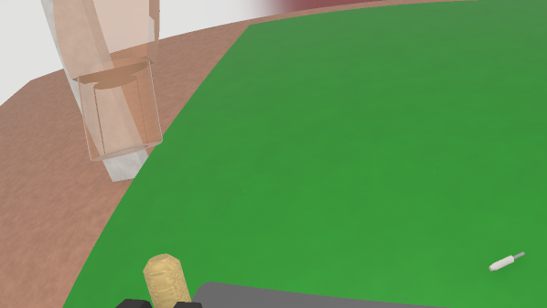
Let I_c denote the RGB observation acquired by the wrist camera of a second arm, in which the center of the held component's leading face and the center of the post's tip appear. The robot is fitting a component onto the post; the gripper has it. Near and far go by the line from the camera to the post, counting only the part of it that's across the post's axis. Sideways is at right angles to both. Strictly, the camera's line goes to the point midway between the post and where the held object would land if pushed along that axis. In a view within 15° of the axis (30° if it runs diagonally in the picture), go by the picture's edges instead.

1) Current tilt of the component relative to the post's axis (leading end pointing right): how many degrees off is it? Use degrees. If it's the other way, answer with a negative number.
+1
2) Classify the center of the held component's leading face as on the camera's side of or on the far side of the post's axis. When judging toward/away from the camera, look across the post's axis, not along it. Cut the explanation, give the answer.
Camera's side
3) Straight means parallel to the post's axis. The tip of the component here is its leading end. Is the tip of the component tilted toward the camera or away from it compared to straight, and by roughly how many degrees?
Toward the camera, 7°
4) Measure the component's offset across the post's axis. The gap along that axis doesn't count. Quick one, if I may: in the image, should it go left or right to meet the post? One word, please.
right
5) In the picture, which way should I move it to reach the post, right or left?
right
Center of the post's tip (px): [159, 257]
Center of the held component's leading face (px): [126, 151]
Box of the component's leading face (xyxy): [90, 141, 162, 161]
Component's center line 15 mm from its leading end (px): [113, 66]
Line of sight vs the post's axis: 75 degrees
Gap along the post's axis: 21 mm
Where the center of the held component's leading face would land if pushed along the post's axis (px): [154, 266]
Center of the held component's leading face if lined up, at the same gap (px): [133, 148]
